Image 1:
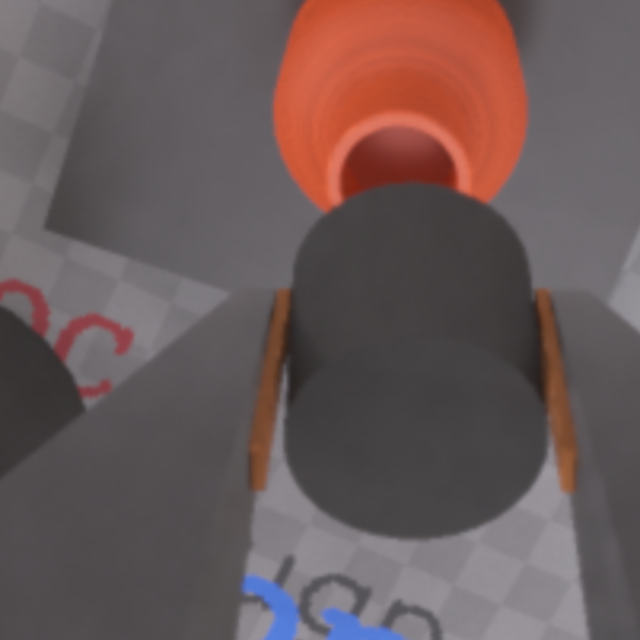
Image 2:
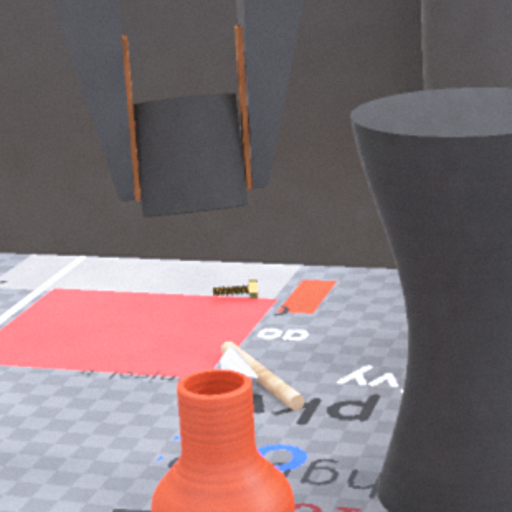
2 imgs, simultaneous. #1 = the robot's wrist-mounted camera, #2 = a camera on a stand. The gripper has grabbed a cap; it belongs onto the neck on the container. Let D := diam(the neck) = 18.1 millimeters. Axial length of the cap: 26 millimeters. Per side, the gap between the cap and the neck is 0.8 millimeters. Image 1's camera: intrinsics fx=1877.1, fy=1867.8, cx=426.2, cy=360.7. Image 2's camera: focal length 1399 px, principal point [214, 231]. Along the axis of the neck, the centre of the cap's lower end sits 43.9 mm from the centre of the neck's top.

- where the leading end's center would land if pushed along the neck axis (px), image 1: [412, 157]
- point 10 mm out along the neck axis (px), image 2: [211, 343]
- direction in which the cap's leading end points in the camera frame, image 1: [-0.02, -0.61, 0.79]
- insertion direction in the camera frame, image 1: [-0.01, -0.39, 0.92]
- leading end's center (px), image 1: [411, 281]

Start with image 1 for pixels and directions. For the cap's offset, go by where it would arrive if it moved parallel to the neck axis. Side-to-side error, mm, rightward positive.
2 mm

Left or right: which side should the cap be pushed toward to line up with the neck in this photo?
left
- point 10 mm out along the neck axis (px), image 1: [398, 208]
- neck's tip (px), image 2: [213, 382]
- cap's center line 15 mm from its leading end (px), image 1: [414, 372]

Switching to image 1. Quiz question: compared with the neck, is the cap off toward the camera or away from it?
Toward it

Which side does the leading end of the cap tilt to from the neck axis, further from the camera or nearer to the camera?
nearer

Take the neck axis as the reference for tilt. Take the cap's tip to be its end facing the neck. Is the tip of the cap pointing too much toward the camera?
Yes
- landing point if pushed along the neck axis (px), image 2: [208, 388]
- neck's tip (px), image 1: [398, 183]

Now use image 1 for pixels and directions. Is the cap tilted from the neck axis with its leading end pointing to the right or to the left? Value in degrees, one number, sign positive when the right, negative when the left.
-1.3
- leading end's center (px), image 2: [195, 211]
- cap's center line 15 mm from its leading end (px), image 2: [188, 145]

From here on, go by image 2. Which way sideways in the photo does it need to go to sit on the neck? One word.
right
